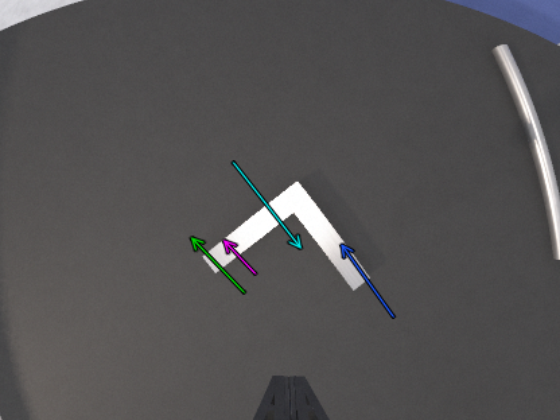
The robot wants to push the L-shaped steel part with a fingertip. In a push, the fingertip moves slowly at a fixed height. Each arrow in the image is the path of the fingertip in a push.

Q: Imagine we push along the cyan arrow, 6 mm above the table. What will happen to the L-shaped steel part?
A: It slides along with almost no turn.
